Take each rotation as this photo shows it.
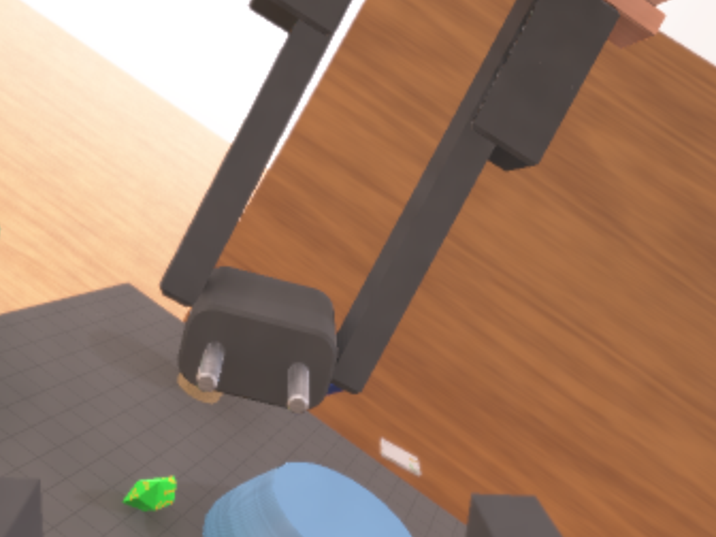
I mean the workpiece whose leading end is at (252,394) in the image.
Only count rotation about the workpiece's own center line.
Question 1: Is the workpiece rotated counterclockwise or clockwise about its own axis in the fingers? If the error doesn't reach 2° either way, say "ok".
Counterclockwise
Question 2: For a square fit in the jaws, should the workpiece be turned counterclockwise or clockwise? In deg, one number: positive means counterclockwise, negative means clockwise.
-16
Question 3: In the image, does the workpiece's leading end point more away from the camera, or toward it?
Toward
